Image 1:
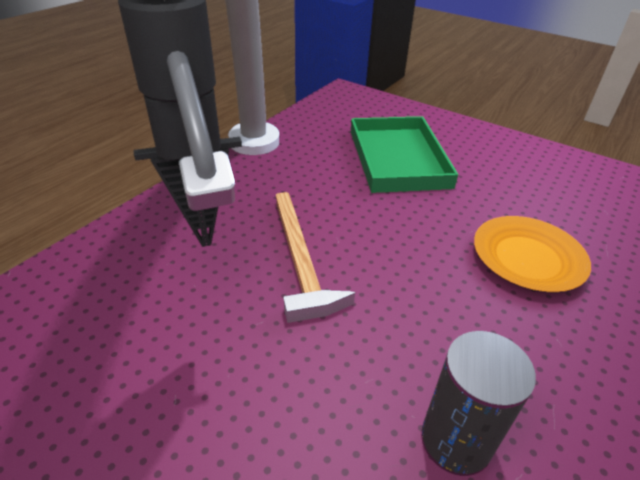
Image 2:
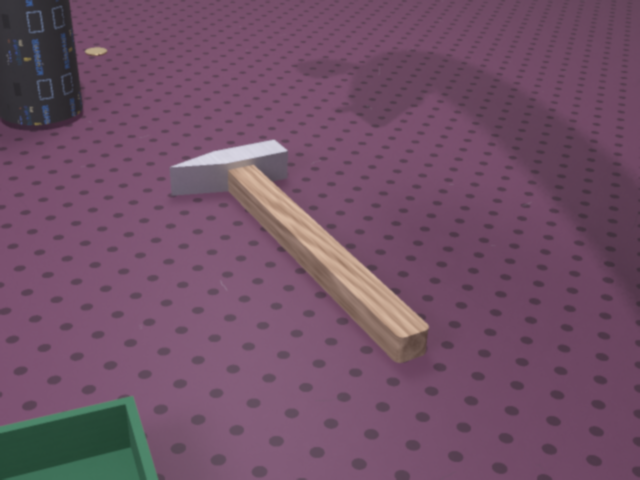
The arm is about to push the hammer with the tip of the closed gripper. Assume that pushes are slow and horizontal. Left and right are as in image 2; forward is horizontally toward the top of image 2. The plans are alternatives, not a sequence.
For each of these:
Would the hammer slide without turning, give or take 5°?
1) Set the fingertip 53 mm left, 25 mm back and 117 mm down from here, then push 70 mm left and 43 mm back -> No
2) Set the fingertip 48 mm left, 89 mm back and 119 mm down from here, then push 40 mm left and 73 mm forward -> No
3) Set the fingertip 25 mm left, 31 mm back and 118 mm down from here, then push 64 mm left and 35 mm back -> Yes
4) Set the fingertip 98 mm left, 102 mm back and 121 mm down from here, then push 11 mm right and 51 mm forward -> Yes
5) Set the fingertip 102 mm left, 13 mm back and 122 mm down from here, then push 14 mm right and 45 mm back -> Yes
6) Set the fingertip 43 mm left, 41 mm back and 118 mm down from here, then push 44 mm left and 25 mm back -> Yes
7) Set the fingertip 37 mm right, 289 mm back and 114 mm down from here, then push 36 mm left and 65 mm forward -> Yes
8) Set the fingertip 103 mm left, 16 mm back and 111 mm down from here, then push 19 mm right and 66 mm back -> Yes
